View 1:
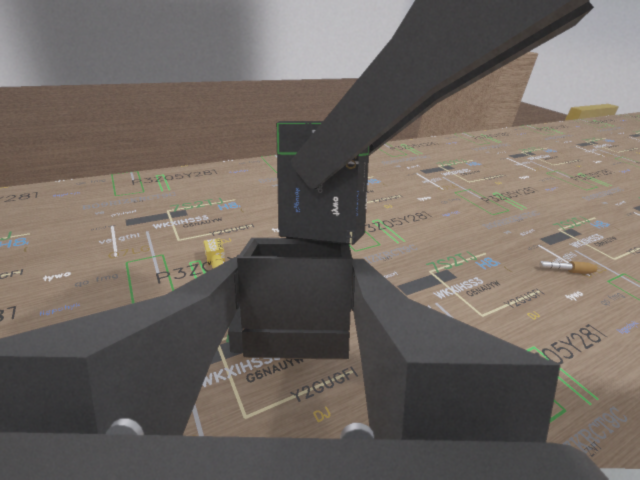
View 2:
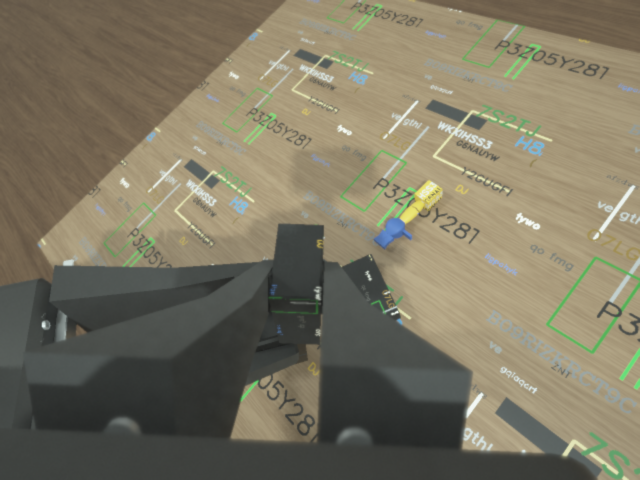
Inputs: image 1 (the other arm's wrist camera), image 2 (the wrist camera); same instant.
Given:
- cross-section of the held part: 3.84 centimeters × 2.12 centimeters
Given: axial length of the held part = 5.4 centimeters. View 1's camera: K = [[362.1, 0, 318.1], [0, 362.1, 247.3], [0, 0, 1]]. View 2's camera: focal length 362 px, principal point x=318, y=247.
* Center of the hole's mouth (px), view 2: x=267, y=301
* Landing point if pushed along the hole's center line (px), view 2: x=302, y=311
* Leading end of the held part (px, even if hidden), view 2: x=302, y=310
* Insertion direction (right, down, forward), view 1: [-0.01, 0.95, 0.30]

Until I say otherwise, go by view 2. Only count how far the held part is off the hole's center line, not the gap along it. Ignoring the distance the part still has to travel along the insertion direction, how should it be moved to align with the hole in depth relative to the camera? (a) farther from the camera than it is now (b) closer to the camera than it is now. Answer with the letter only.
a

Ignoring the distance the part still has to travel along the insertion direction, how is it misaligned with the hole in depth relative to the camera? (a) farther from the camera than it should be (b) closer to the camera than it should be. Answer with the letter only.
b

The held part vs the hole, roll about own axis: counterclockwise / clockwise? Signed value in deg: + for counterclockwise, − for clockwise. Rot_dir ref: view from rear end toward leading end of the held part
-19
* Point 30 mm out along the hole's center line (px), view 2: x=258, y=274

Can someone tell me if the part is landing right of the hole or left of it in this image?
It's landing right of it.

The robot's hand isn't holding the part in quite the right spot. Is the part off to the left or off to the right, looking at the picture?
It's off to the right.

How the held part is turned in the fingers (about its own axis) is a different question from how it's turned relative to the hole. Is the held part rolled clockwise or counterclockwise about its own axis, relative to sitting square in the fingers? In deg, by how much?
0°
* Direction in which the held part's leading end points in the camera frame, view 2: [0.00, 0.57, 0.82]
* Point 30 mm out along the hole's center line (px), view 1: x=296, y=180
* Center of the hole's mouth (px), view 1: x=297, y=247
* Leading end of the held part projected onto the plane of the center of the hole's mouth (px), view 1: x=322, y=237
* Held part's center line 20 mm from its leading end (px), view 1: x=323, y=196
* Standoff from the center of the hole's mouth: 0.4 mm
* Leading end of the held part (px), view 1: x=322, y=236
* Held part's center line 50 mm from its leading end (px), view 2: x=298, y=262

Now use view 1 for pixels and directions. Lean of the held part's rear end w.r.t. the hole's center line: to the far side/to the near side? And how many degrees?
Far side, 1°
